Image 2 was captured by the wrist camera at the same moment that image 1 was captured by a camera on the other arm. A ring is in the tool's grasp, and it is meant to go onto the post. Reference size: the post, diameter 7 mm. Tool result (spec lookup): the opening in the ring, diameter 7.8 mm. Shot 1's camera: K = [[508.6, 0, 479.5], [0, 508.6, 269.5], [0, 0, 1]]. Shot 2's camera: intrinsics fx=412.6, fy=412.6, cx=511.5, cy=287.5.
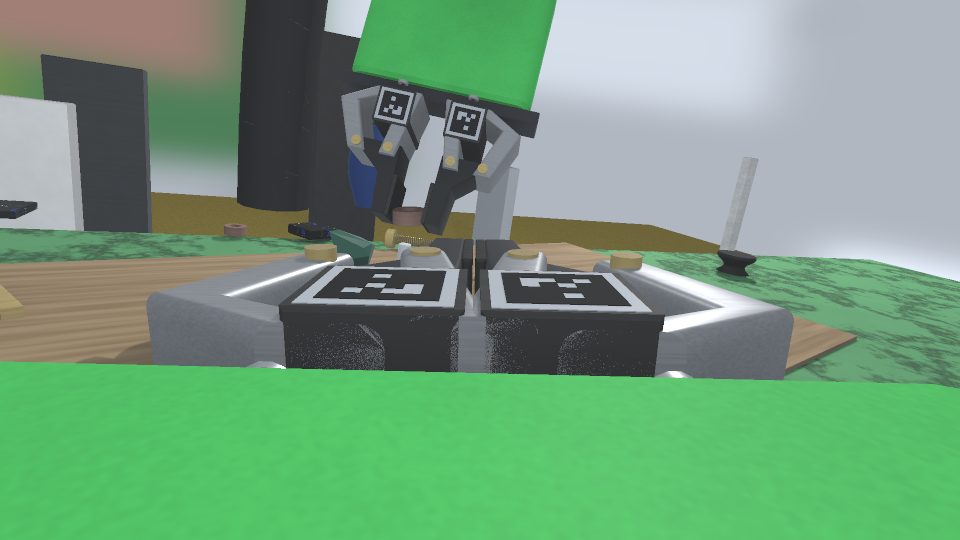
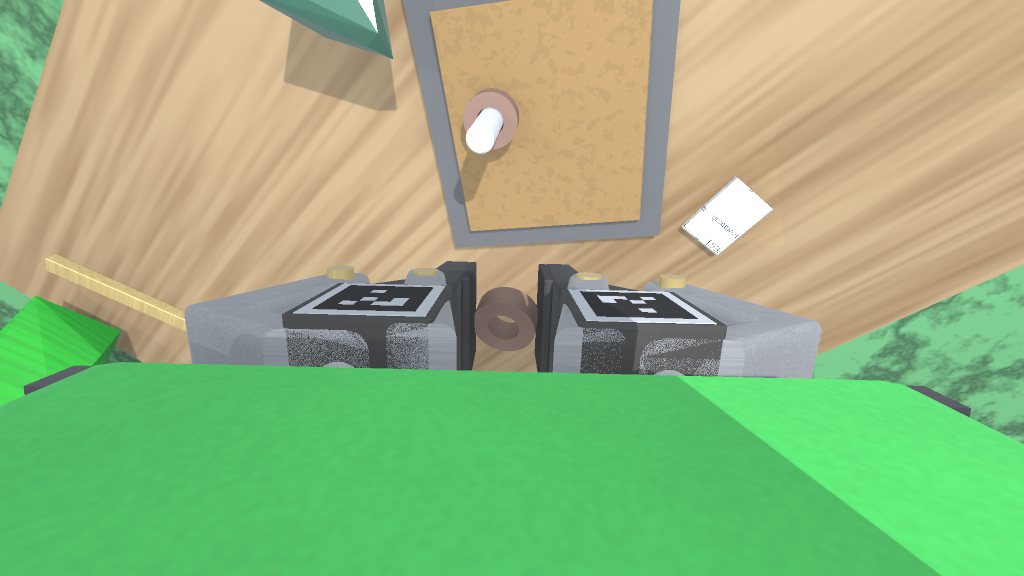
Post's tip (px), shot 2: (479, 139)
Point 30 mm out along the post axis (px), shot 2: (454, 182)
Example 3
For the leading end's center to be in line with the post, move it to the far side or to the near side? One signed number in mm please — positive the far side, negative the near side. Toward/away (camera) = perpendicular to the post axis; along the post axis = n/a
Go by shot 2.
-33.7
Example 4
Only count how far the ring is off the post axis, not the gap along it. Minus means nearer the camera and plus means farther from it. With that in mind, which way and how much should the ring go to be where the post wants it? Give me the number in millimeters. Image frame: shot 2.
-33.7 mm
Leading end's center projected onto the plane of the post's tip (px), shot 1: (405, 261)
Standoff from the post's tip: 18.9 mm
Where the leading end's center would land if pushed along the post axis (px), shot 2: (514, 272)
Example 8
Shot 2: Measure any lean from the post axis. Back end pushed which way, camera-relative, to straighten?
Toward the camera.
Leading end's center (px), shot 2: (508, 310)
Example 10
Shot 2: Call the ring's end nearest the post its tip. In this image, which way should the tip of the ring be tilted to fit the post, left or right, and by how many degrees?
Left, 5.6 degrees
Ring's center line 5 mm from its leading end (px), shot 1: (409, 212)
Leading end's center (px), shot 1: (409, 223)
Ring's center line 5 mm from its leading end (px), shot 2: (504, 323)
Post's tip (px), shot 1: (405, 243)
